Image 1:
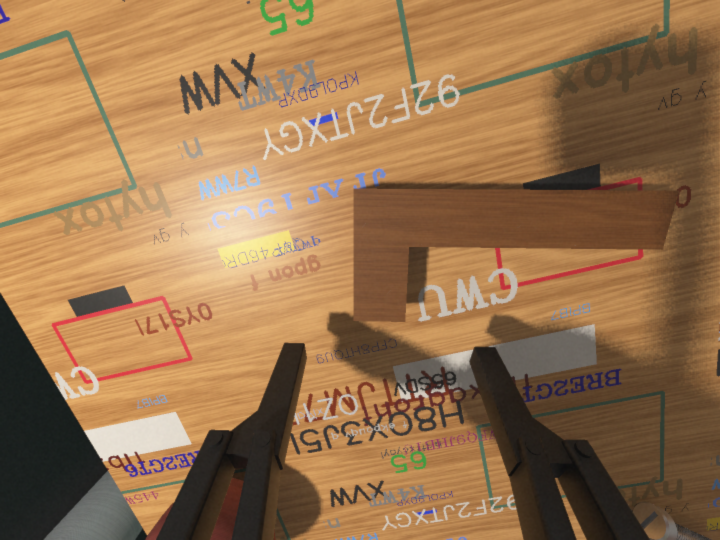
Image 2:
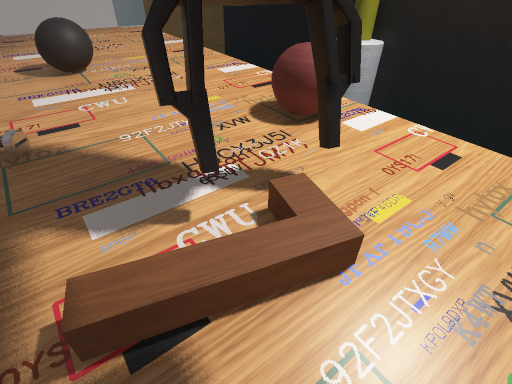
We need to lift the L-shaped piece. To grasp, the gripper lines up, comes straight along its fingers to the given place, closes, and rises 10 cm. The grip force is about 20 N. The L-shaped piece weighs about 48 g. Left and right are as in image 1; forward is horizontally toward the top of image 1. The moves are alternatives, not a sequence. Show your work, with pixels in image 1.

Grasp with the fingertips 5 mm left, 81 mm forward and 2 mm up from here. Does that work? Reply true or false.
Open fingertips: [281, 152] and [483, 153]
Their height above the table: 30 mm
Way in: clear.
Between the pads: nothing. They close 21 mm to the side of it.
Answer: false

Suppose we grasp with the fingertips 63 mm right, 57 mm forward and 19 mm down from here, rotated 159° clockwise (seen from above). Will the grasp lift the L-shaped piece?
Open fingertips: [452, 243] and [615, 186]
Their height above the table: 10 mm
Way in: a finger hits the L-shaped piece at [433, 234].
Answer: No

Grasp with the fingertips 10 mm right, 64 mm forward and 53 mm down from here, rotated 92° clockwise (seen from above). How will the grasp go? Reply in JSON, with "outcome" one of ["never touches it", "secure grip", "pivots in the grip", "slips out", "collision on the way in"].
Open fingertips: [397, 261] and [407, 127]
Their height above the table: -25 mm
Way in: a finger hits the L-shaped piece at [356, 301].
Answer: {"outcome": "collision on the way in"}
